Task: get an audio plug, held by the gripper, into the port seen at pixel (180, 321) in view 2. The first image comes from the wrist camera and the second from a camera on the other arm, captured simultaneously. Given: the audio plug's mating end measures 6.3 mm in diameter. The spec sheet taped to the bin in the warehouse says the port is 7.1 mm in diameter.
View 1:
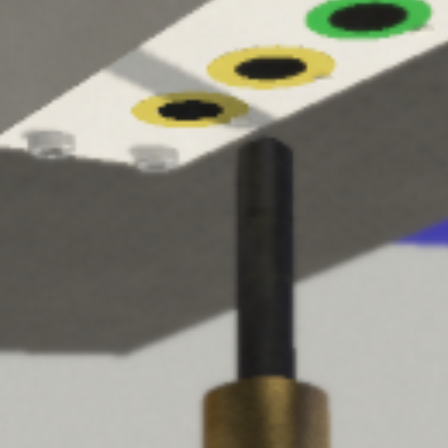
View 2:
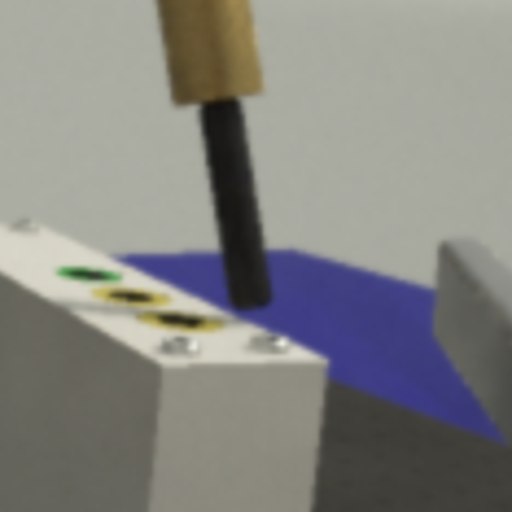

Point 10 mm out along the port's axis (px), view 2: (187, 251)

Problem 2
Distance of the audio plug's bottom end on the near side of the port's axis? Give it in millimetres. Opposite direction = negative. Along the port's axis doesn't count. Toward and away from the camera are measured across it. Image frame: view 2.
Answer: -4.0

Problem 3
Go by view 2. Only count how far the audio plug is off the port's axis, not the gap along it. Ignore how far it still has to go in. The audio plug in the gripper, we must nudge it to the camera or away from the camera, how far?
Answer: To the camera, 4.0 mm.
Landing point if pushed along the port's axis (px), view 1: (263, 127)
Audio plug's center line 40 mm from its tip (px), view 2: (207, 31)
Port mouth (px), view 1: (190, 110)
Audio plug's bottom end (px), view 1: (264, 147)
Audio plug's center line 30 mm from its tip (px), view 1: (265, 401)
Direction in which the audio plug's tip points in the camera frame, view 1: [0.00, -0.96, 0.30]

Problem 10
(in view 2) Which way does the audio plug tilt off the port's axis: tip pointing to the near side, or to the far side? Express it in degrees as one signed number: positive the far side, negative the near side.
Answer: -5
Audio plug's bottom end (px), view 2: (252, 308)
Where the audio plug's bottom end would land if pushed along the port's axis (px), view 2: (250, 323)
